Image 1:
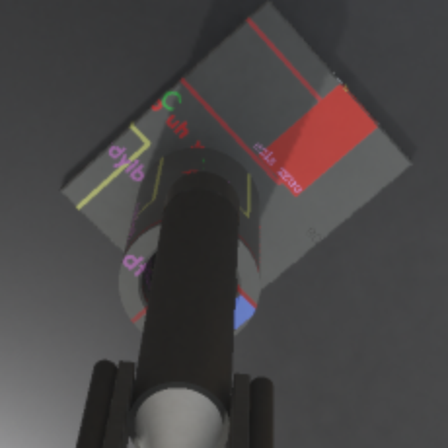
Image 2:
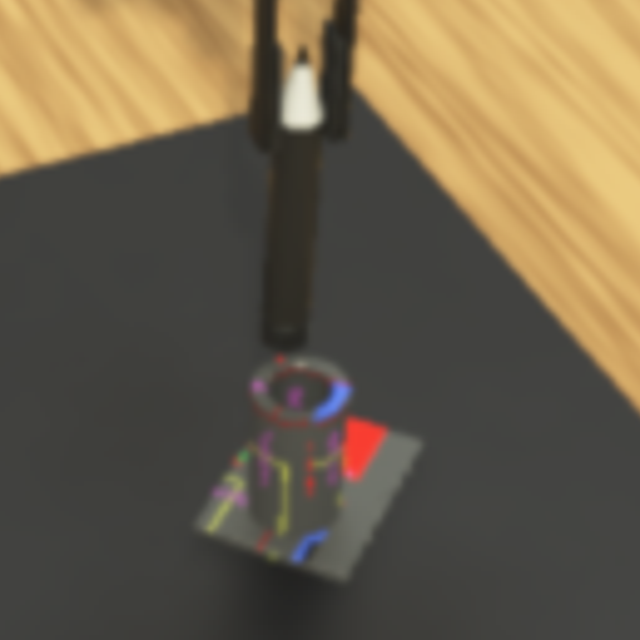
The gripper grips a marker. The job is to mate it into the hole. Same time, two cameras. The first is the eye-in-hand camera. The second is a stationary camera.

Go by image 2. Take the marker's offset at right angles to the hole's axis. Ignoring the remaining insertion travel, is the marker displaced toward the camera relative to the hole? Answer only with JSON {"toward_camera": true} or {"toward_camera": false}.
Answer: {"toward_camera": false}
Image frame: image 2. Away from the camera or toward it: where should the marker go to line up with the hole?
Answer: Toward it
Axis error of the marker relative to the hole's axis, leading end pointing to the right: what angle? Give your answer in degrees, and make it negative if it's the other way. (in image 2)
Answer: -1
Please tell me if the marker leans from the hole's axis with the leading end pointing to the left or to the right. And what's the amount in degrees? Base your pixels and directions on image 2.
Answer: 1° left
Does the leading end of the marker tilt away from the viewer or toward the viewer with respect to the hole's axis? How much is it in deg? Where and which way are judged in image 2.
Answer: 2° away
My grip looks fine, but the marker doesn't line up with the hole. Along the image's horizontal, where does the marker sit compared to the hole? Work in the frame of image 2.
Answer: To the left of it.
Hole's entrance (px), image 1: [189, 286]
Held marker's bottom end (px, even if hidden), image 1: [202, 204]
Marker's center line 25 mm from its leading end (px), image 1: [196, 266]
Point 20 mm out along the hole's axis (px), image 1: [184, 334]
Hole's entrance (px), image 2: [300, 387]
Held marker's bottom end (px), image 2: [284, 338]
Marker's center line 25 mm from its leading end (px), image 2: [289, 265]
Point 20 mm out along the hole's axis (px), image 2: [303, 326]
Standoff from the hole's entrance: 2.7 mm
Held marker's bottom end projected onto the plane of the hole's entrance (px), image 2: [283, 346]
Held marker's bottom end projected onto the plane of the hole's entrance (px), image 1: [203, 199]
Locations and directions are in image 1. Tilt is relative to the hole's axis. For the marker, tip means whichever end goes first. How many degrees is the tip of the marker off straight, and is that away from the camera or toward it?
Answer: 2°, toward the camera
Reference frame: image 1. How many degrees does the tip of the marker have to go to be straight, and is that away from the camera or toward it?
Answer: 2°, away from the camera
